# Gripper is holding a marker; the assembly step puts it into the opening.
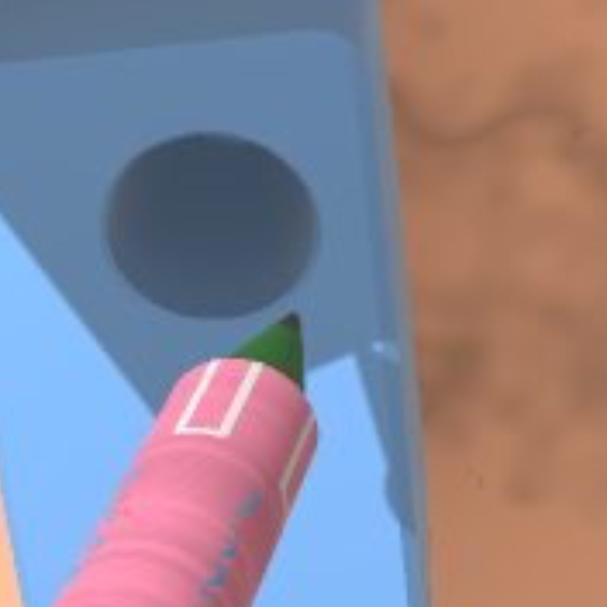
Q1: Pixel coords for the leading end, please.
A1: [293, 318]

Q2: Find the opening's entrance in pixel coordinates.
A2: [209, 231]

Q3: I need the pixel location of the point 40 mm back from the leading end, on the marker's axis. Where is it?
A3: [178, 556]

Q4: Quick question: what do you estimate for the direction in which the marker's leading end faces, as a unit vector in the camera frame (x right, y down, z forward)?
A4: [0.41, -0.42, 0.81]

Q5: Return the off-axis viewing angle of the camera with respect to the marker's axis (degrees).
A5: 29 degrees

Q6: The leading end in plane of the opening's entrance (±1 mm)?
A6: no

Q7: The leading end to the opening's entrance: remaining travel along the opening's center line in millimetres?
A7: 8.7 mm

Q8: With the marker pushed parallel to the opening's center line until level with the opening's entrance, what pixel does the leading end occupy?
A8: [297, 274]

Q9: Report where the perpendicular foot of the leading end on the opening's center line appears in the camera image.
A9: [202, 274]

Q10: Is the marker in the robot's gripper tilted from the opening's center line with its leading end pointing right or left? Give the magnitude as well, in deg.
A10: right, 10 degrees

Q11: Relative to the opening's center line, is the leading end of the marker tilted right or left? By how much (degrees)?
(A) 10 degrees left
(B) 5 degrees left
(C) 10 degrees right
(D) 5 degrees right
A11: C

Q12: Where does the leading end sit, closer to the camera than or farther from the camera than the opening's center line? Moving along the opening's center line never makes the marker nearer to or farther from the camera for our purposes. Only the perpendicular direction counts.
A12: farther

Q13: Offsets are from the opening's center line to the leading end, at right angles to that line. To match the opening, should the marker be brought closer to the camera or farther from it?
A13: Closer

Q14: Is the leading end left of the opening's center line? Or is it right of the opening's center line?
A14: right

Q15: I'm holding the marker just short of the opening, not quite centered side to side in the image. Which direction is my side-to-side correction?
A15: Leftward.
